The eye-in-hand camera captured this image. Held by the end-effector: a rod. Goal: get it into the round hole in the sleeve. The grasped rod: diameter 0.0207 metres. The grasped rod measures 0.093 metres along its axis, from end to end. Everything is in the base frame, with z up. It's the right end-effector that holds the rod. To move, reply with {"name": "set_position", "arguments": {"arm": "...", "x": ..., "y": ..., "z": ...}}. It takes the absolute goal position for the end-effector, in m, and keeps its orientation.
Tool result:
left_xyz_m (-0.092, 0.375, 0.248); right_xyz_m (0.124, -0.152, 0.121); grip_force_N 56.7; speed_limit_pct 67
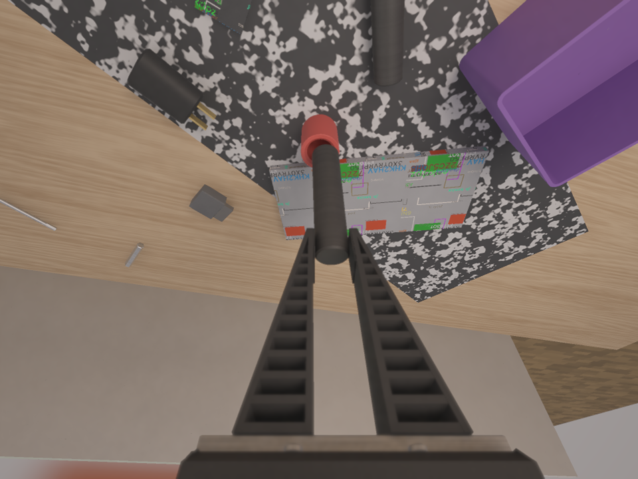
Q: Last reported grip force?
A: 56.7 N

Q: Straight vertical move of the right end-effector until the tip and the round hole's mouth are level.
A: {"name": "set_position", "arguments": {"arm": "right", "x": 0.124, "y": -0.152, "z": 0.114}}
